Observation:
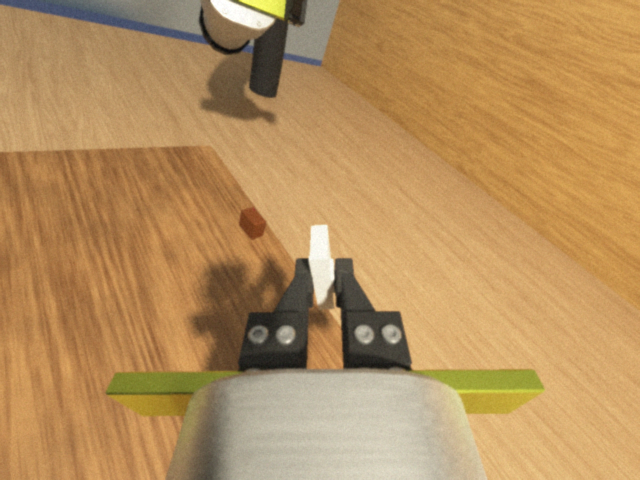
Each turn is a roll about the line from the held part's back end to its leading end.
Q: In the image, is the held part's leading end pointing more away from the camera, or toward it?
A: Away
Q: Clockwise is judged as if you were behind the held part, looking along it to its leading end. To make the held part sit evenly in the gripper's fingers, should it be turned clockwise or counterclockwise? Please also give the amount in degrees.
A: Clockwise, 5 deg
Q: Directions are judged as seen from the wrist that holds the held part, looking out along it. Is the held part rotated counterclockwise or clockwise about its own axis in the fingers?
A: Counterclockwise
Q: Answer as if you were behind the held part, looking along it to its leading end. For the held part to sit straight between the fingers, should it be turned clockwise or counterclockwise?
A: Clockwise
